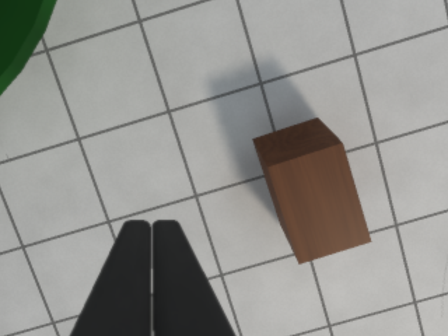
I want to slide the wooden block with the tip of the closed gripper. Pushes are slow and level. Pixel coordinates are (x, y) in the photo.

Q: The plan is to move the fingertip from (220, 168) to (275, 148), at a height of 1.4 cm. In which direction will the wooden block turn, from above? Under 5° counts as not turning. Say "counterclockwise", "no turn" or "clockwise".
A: clockwise
